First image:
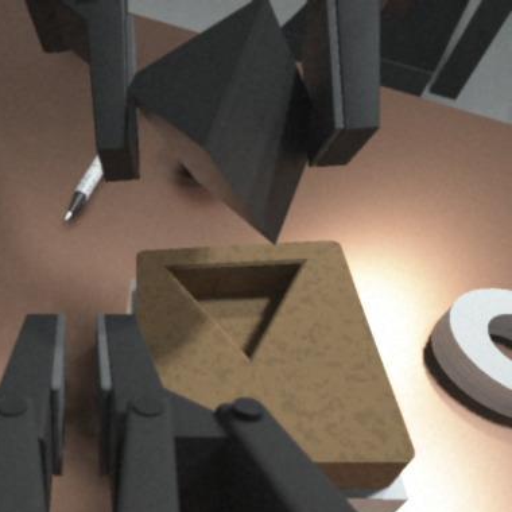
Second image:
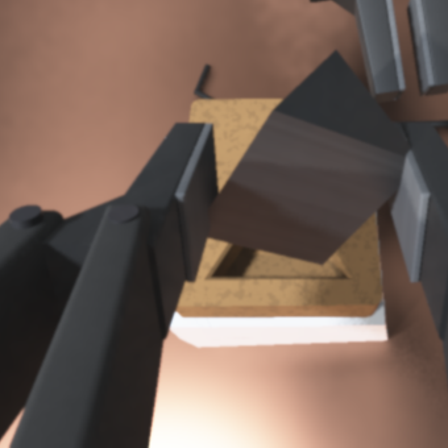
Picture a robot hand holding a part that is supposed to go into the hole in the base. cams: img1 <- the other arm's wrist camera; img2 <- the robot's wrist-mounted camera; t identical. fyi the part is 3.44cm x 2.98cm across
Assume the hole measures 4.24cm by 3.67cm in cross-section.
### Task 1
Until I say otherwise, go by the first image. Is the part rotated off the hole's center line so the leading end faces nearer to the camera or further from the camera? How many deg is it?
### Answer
22° further

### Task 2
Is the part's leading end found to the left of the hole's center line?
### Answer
No

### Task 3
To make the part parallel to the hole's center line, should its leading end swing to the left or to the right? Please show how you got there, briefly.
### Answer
Leading end at [261, 182]
30 mm back along its center line: [214, 111]
If it were straight, that would be at [279, 68]
The difference has a component of 57.6 px to the left
At about 4.73 px/mm, that's 57.6 / 4.73 = 12.2 mm
Its rear end leans asin(12.2 / 30) = 24° that way, so its leading end points to the right
So: Left

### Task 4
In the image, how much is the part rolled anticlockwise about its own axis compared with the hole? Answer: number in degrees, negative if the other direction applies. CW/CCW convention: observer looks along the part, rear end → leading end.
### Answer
0

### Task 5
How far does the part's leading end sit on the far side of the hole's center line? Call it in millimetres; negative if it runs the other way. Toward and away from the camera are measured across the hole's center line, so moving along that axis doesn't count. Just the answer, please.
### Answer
7.7

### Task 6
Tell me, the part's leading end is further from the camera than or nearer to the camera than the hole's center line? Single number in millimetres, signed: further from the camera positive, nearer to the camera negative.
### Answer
7.7
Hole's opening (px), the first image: [238, 292]
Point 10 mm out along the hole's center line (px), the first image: [242, 269]
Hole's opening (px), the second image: [279, 238]
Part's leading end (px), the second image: [260, 217]
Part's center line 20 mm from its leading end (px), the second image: [297, 169]
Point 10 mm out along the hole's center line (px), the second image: [277, 226]
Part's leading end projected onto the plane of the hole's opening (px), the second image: [268, 260]
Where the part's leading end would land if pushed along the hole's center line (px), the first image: [246, 275]
